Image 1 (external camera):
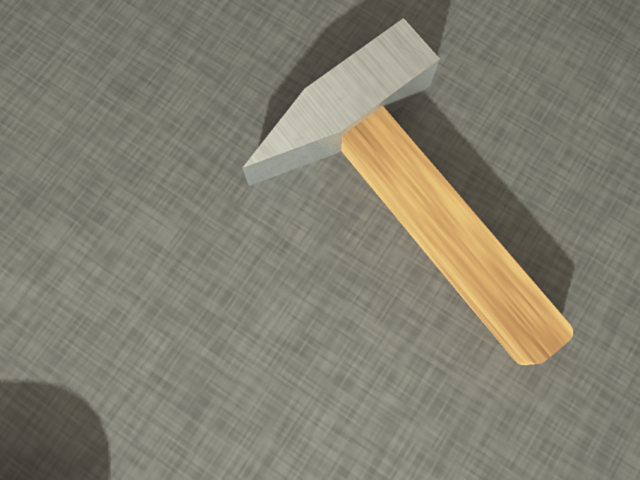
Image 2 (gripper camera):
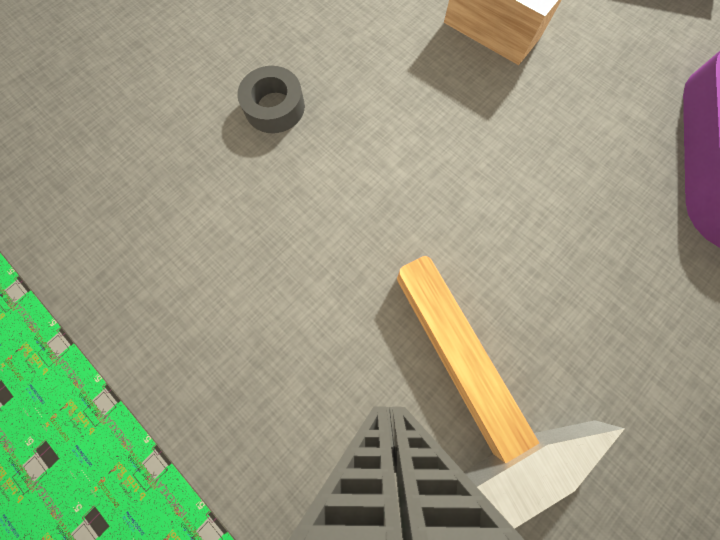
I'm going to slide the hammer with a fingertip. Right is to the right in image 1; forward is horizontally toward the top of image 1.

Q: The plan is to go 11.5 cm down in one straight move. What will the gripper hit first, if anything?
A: Nothing
